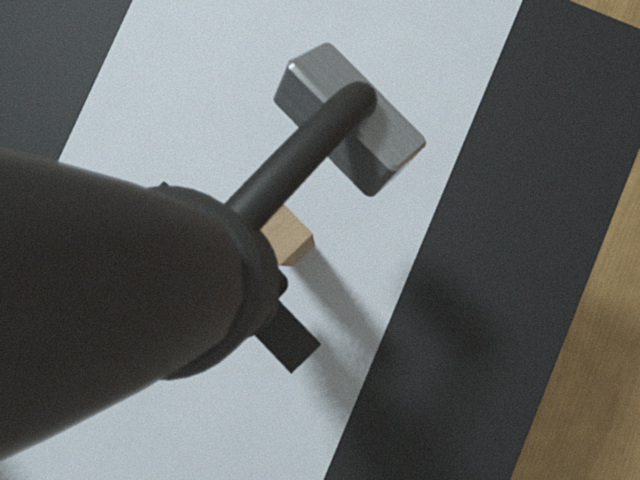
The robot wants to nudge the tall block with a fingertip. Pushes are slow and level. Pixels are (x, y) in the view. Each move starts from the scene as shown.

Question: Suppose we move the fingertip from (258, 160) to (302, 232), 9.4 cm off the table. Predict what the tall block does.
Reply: It starts to tip over.

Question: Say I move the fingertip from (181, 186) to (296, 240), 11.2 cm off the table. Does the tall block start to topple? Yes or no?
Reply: Yes
